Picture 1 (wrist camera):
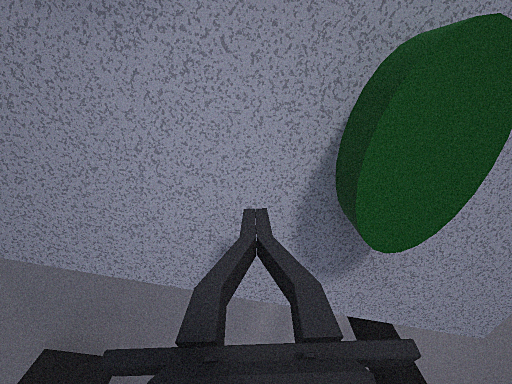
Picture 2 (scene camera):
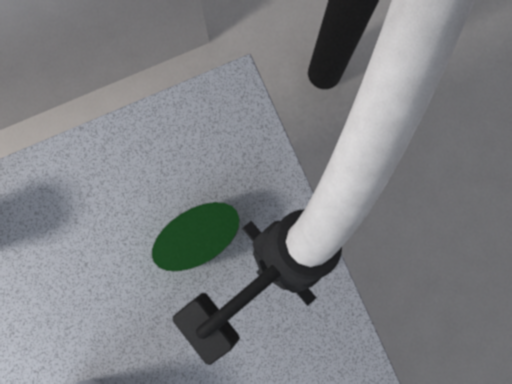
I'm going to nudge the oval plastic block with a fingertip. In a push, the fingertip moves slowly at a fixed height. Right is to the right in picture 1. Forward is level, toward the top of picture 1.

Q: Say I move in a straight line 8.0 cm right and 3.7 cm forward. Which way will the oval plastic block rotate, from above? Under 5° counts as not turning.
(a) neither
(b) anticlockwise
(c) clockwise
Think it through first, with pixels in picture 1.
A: The push goes from [255, 218] to [397, 161].
In picture 1, it goes mostly right.
The center of mass is at [409, 152]. Projected to the push's height, it's at [416, 155].
The push's line passes through the center of mass.
Pushing right, through the center of mass, slides it with almost no turn.
Answer: a

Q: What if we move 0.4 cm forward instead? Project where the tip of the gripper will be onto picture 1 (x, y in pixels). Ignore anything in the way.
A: [256, 212]

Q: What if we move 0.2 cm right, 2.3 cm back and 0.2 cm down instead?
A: [258, 245]

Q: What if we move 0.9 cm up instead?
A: [255, 226]
